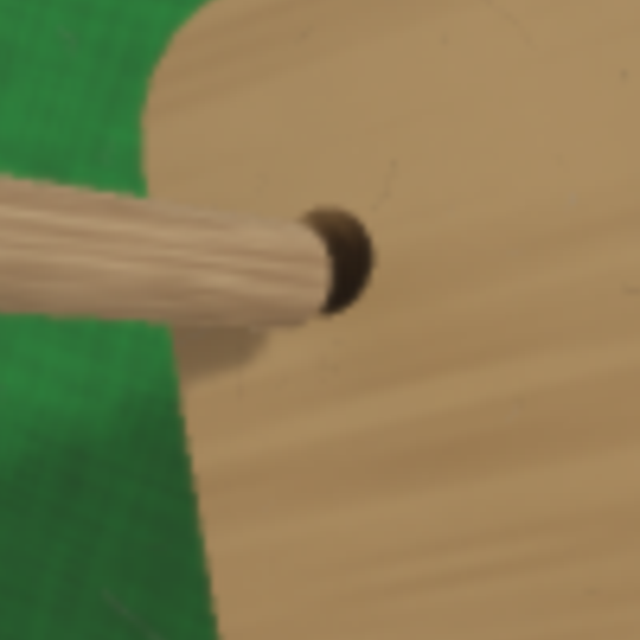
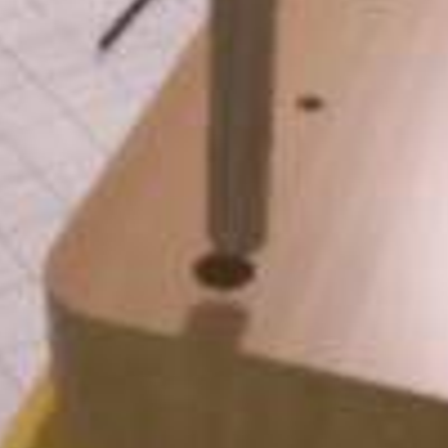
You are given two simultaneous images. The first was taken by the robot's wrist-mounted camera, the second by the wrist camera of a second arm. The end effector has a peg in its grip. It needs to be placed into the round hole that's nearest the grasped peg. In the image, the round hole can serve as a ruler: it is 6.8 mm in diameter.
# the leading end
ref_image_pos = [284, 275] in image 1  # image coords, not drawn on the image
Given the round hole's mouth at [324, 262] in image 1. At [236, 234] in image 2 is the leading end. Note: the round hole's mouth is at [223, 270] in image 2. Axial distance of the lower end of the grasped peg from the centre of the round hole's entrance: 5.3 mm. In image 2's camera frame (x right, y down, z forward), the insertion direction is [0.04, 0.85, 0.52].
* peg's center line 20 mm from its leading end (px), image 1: [70, 252]
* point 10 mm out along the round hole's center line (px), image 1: [246, 238]
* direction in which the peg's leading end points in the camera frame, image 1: [0.56, -0.05, 0.83]
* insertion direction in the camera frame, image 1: [0.48, 0.01, 0.88]
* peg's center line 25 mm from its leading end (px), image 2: [242, 40]
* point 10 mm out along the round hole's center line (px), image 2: [224, 193]
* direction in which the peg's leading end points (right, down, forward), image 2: [0.03, 0.79, 0.61]
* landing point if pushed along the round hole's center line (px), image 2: [236, 274]
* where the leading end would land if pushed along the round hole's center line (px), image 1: [324, 286]
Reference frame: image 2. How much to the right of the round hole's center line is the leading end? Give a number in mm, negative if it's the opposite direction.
1.4
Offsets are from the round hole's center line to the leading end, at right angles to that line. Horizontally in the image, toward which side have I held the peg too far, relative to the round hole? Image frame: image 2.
The right.
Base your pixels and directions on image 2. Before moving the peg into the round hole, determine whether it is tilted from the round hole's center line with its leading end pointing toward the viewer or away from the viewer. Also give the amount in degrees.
away, 6°
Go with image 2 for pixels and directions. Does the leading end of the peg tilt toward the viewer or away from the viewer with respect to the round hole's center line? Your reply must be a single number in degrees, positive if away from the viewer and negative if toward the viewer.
6
